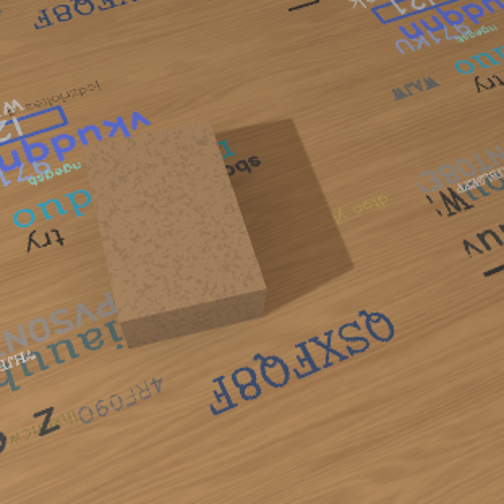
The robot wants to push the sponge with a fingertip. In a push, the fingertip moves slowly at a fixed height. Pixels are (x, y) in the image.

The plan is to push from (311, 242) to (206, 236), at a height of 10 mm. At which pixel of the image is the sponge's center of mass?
(170, 230)

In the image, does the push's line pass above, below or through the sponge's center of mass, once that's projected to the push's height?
Through it

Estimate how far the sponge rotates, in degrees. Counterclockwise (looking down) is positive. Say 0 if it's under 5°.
0
